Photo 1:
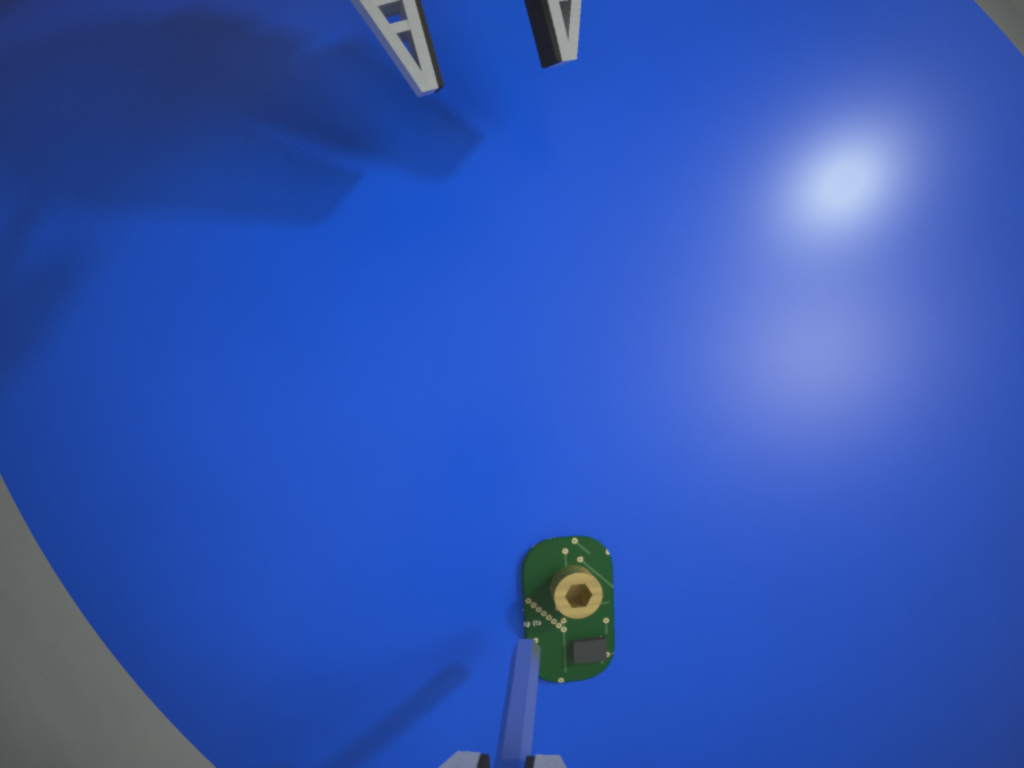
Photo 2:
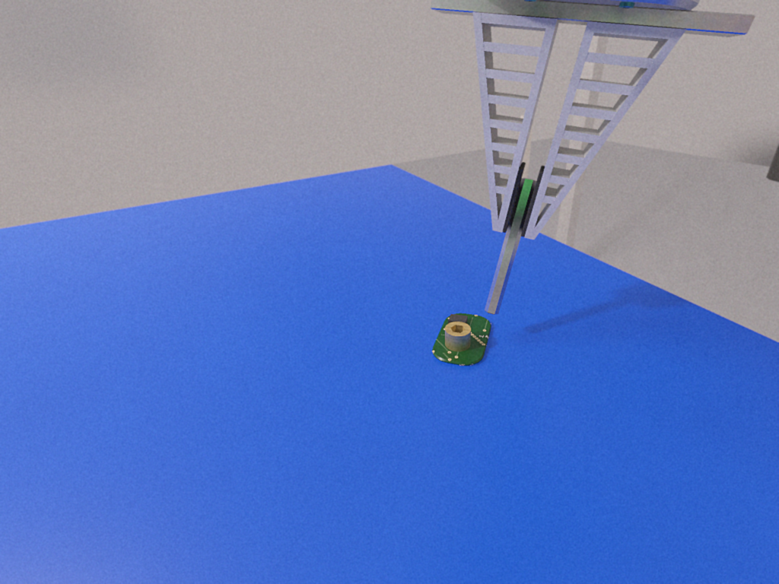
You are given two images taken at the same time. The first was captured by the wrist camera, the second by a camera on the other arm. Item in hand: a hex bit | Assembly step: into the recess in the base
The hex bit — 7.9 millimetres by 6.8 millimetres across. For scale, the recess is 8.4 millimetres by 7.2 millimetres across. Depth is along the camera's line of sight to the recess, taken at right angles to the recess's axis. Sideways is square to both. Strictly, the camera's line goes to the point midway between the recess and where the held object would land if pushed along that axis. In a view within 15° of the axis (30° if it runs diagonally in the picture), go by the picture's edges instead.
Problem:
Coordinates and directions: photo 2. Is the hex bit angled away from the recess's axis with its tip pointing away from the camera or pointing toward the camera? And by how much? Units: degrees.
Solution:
Toward, 19 degrees
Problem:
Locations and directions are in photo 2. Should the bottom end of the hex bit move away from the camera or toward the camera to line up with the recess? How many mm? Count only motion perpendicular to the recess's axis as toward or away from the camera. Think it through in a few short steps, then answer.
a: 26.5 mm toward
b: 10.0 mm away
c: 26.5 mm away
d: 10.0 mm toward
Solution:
Photo 2: tip at (491, 312), recess at (457, 328)
Photo 1: tip at (526, 646), recess at (578, 595)
Let g be the gap along the axis, d the offset away from photo 2's camera, and s the offset to the right in photo 2
s ≈ 17.8 mm
In photo 2 it looks 9.7 mm out along the axis: 0.82 g + 0.57 d - 0.03 s = 9.7
In photo 1 it looks 4.8 mm out along the axis: 0.32 g + 0.89 d - 0.33 s = 4.8
Solving: g = 5.5 mm, d = 10.0 mm
Answer: d
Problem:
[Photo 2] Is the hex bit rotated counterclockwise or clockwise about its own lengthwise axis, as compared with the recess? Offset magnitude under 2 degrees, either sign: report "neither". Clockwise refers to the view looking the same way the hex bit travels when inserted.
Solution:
neither
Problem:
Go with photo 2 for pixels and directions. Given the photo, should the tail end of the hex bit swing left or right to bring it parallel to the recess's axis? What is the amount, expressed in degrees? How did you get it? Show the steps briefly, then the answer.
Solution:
Tip at (491, 312)
50 mm back along its center line: (516, 224)
If it were straight, that would be at (496, 228)
The difference has a component of 21.3 px right
At about 2.01 px/mm, that's 21.3 / 2.01 = 10.6 mm
Its tail end leans asin(10.6 / 50) = 12° that way, so its tip points left
Answer: Left, 12 degrees
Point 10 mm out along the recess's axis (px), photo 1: (584, 605)
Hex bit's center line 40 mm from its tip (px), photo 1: (512, 757)
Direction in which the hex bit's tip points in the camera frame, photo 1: [0.10, -0.23, 0.97]
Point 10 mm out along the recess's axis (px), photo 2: (458, 313)
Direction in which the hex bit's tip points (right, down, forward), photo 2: [-0.21, 0.95, 0.23]
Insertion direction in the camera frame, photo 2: [0.07, 0.87, 0.49]
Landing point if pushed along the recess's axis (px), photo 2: (490, 320)
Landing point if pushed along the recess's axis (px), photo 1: (525, 639)
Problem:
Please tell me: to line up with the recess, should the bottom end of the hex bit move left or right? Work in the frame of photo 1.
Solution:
Right
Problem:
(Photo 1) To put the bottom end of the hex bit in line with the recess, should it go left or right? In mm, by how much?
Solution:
Right, 19.2 mm
